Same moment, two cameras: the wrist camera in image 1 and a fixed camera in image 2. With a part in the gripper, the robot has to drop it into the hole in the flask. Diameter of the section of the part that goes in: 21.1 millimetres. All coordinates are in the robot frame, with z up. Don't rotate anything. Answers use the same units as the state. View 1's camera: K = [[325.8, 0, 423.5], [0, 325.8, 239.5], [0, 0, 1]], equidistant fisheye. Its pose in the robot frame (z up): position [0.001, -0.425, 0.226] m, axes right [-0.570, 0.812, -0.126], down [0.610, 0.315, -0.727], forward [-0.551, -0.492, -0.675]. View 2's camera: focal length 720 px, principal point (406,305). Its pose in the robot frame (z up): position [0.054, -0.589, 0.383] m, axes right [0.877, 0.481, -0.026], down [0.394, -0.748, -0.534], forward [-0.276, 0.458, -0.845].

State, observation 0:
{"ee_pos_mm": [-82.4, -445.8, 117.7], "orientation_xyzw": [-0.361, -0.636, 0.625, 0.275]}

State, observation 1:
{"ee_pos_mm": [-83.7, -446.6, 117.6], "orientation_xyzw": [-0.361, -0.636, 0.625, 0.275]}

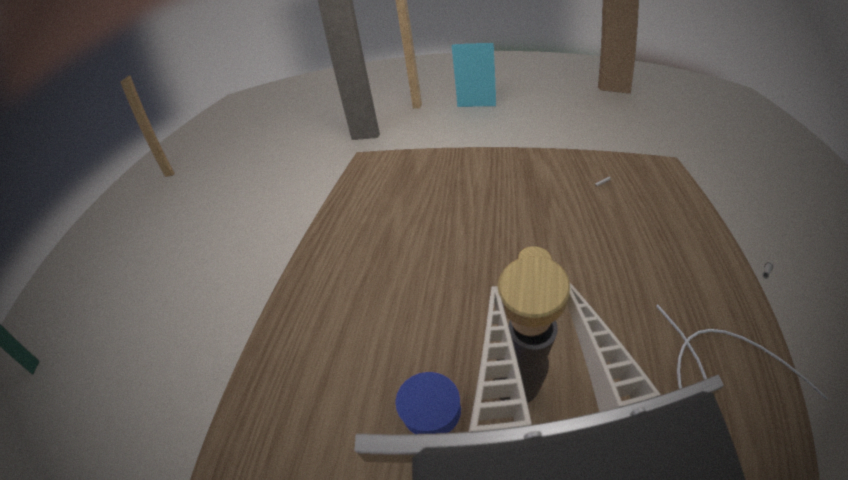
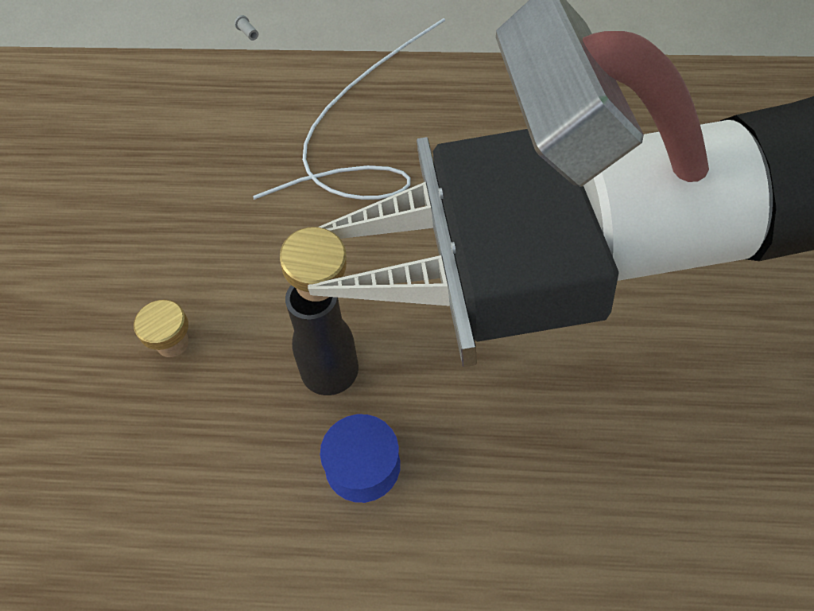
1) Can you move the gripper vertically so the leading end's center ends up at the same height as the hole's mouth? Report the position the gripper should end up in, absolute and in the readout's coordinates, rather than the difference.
[-83.7, -446.6, 99.3]
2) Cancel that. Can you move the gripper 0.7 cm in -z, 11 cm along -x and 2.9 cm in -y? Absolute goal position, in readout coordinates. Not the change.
[-193.7, -475.6, 110.6]
